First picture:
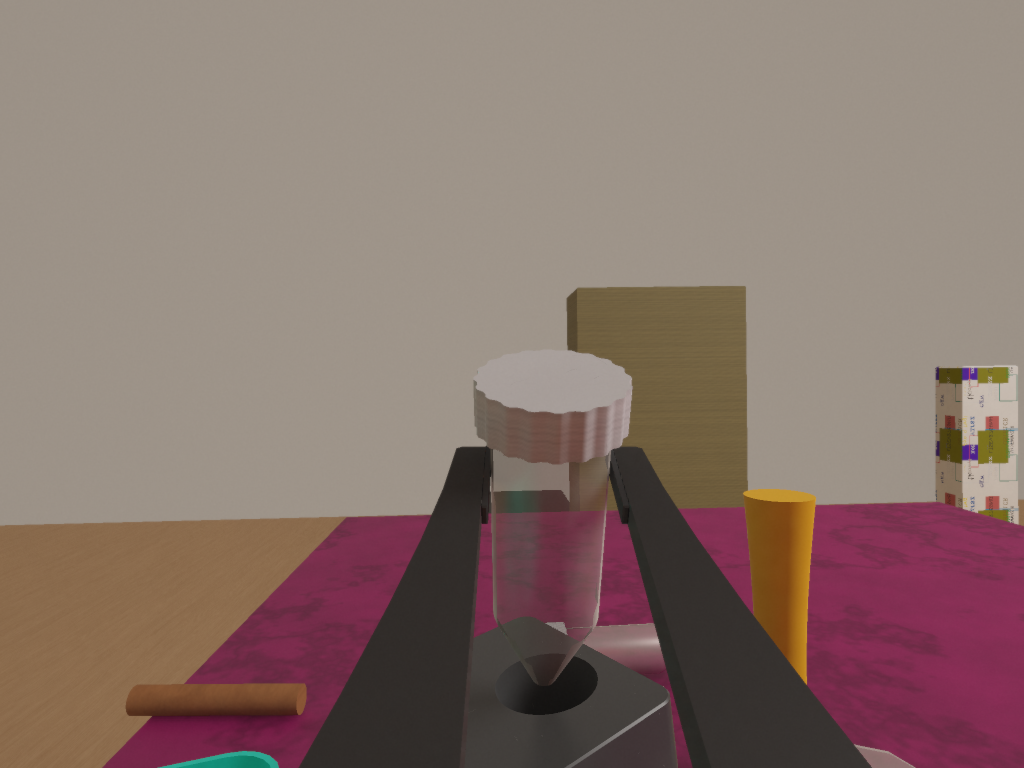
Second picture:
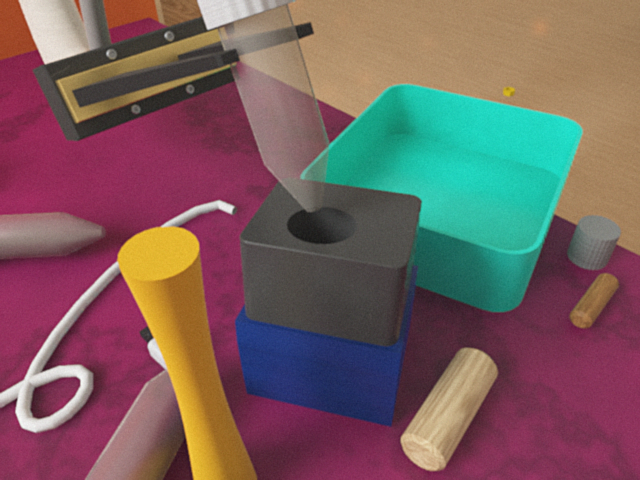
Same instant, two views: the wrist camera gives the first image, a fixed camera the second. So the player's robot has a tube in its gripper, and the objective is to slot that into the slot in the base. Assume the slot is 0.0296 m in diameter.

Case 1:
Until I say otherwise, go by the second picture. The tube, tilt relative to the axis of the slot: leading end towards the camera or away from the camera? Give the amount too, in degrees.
10 degrees towards

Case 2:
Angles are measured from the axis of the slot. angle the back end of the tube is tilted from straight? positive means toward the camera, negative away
-10°

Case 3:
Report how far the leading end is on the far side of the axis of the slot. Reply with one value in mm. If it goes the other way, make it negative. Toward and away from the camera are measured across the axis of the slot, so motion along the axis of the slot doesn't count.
+4.4

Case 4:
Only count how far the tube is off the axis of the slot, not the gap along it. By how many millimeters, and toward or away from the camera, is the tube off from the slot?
4.4 mm away from the camera.

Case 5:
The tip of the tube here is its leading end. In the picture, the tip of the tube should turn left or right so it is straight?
left

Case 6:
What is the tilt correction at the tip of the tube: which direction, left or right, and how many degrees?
Left, 18°
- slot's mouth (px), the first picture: (546, 681)
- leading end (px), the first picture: (543, 675)
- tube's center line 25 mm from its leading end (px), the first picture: (545, 606)
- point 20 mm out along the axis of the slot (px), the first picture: (537, 615)
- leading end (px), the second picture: (314, 208)
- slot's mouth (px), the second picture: (321, 224)
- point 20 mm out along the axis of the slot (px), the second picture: (322, 182)
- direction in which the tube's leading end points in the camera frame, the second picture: [0.29, 0.88, 0.39]
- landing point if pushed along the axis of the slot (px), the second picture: (314, 219)
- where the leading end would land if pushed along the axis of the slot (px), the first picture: (546, 693)

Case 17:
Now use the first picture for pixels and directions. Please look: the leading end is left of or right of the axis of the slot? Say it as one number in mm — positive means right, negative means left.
-0.5
